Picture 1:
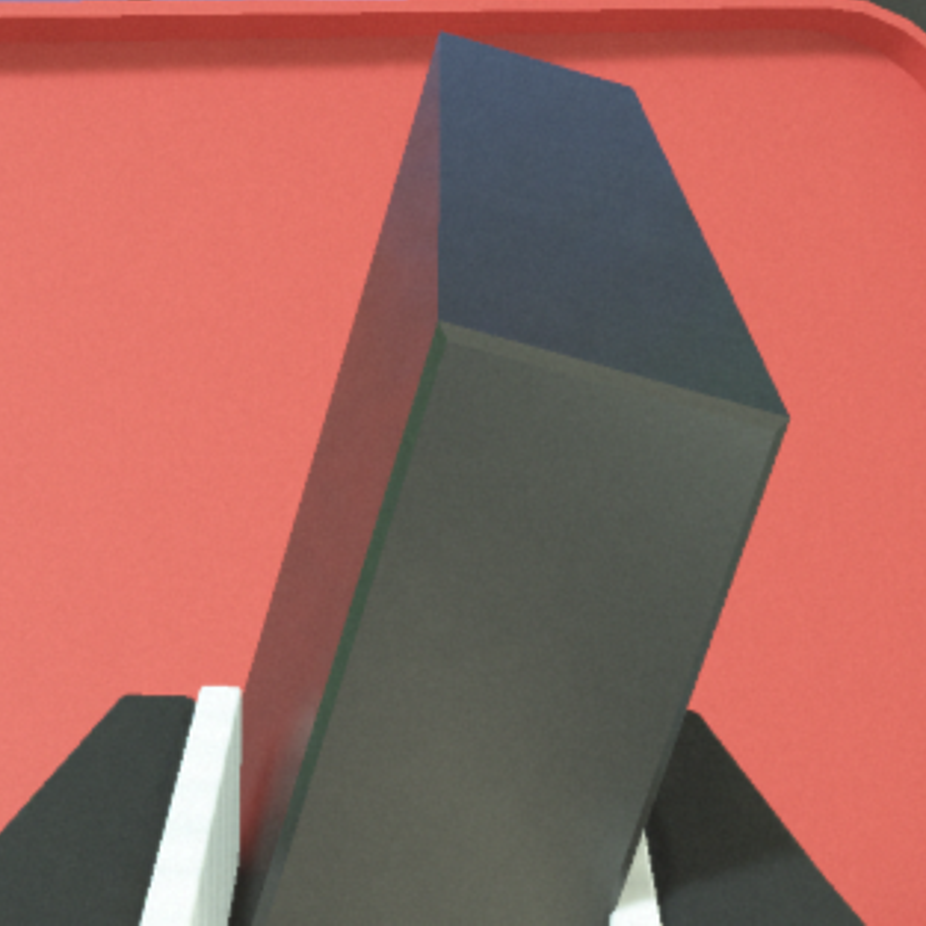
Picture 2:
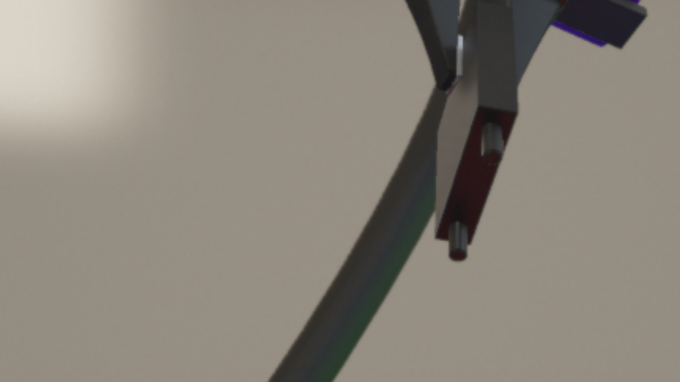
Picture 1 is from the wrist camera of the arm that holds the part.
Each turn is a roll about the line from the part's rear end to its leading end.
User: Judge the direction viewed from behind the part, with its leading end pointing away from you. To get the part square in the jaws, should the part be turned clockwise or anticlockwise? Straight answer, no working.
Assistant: Anticlockwise

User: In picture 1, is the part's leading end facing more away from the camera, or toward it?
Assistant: Away

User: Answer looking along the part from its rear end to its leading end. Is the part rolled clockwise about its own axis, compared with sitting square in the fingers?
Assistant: Yes

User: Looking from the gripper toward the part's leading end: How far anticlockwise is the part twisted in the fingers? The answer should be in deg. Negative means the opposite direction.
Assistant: -14.2

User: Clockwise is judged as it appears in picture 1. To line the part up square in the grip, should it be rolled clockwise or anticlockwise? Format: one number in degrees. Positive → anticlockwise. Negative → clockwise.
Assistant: +14.2
